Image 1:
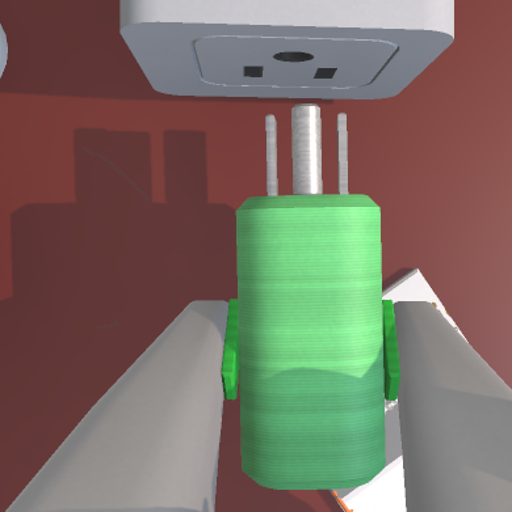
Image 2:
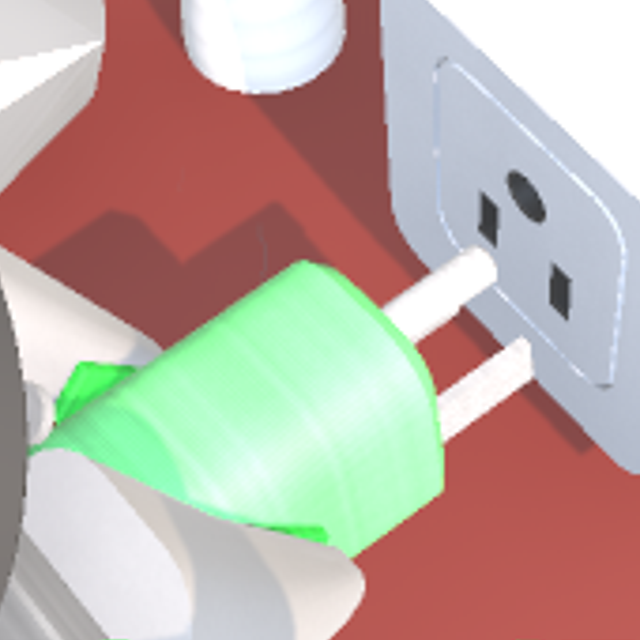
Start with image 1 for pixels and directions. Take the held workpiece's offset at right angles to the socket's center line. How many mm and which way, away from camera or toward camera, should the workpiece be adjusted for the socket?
3.1 mm toward the camera.
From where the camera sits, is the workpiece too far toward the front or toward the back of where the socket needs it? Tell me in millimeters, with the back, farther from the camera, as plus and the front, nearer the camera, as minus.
+3.1 mm
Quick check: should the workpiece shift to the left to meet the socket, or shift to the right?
It should shift to the left.
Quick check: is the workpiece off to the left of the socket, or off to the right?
It's off to the right.
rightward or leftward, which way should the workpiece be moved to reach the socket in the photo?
leftward
